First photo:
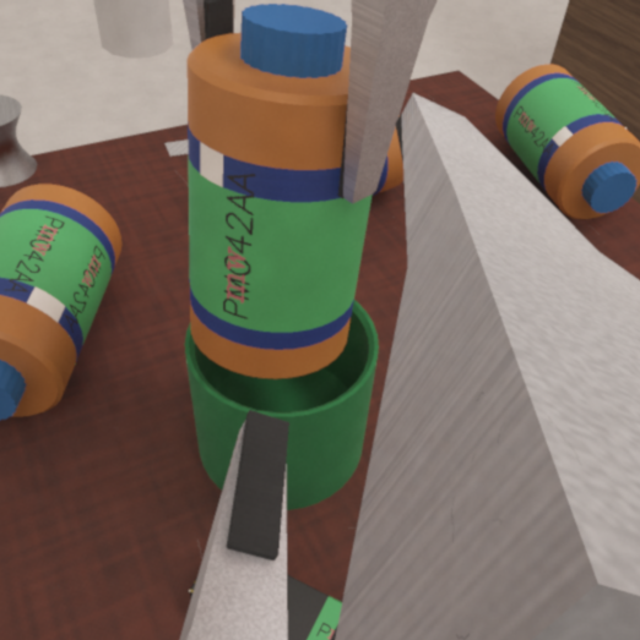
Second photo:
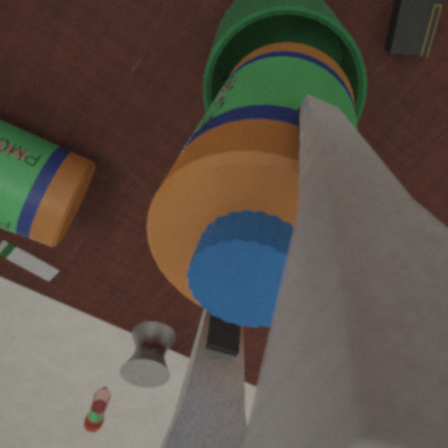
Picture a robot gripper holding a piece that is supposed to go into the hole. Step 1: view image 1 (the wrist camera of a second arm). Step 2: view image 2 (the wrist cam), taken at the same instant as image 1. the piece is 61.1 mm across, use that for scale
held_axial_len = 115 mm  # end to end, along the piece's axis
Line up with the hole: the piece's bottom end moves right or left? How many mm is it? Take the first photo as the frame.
Right, 5.1 mm
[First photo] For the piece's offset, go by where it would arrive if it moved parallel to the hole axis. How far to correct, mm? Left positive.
-5.1 mm
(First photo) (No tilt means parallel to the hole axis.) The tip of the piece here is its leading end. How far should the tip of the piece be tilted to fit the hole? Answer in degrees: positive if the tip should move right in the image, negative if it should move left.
+4°
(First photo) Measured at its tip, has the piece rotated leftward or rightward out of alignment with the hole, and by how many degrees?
Leftward, 4°
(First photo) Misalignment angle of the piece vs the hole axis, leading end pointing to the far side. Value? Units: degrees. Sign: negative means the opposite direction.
-8
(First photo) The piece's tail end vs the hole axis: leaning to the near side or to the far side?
Far side
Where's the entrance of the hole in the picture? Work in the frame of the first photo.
(282, 339)
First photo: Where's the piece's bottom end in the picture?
(269, 329)
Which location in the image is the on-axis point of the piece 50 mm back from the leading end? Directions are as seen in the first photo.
(278, 217)
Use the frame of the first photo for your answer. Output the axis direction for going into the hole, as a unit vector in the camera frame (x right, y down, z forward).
[-0.06, 0.69, 0.72]
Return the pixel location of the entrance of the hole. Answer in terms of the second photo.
(284, 96)
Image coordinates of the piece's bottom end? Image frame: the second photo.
(287, 110)
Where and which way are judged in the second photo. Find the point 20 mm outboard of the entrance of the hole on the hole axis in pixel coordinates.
(287, 113)
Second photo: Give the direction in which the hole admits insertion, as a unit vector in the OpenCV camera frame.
[-0.02, -0.60, 0.80]
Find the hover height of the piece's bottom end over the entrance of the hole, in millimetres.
4.4 mm
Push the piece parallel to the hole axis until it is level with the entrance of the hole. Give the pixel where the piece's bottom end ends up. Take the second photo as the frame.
(287, 106)
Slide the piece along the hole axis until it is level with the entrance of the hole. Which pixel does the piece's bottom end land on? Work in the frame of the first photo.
(270, 336)
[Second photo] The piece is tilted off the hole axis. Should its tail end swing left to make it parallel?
No
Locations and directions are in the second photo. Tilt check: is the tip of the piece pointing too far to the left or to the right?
right
